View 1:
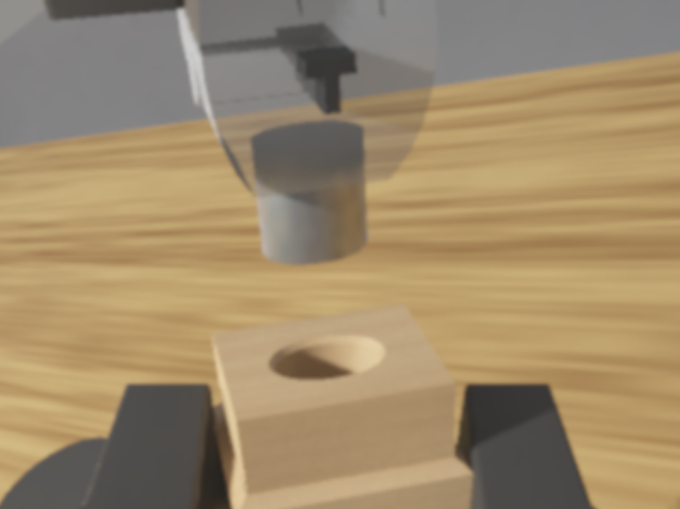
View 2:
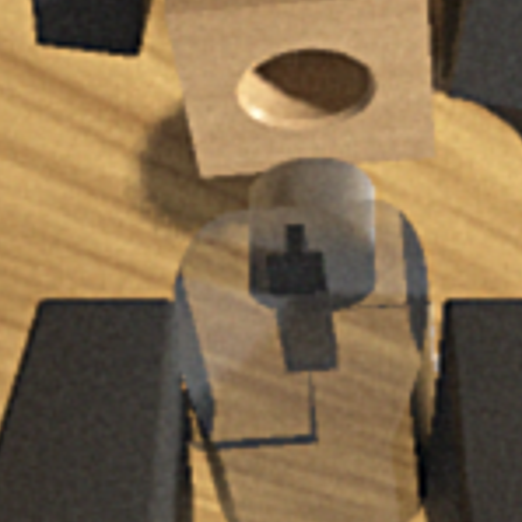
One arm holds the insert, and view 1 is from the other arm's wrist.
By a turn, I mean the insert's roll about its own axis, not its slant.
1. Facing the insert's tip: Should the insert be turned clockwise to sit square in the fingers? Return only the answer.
no
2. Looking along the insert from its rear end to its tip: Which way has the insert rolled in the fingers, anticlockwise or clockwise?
anticlockwise
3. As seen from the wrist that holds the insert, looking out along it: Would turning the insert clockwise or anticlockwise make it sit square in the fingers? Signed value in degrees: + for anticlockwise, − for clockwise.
-6
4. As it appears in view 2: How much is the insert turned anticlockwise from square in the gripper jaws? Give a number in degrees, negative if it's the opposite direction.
6
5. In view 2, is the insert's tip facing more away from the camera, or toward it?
away
